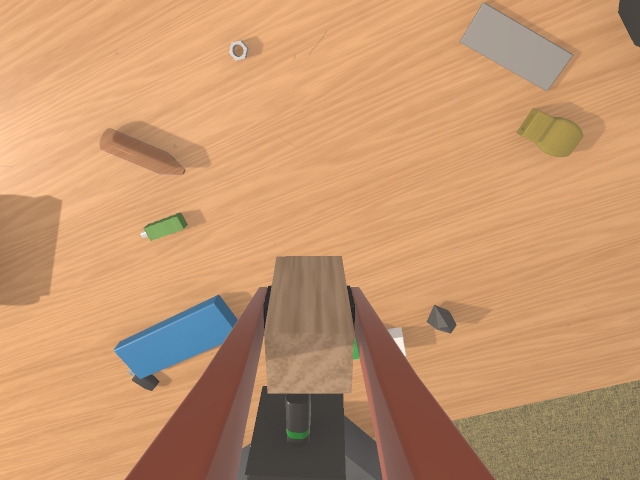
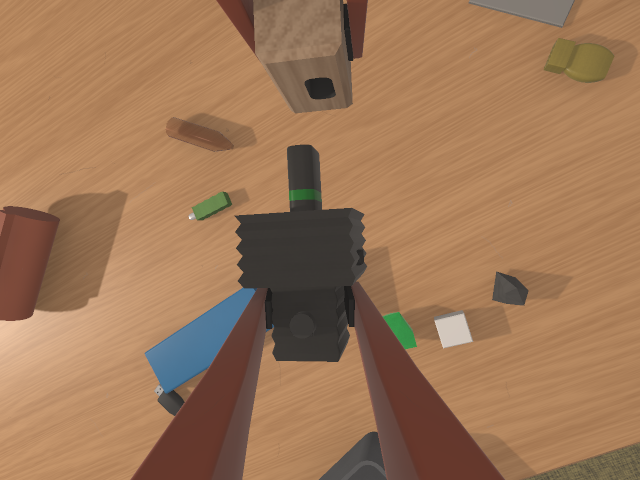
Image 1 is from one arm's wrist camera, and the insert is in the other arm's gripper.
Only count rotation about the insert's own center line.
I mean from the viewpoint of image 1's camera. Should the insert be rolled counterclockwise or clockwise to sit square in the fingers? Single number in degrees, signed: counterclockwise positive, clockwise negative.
13

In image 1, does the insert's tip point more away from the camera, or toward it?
Toward

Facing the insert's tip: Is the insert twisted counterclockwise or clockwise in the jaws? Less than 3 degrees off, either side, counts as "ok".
Clockwise

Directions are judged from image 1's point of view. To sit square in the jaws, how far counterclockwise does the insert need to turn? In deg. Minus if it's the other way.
13

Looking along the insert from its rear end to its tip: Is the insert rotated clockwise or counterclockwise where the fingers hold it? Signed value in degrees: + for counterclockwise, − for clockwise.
13
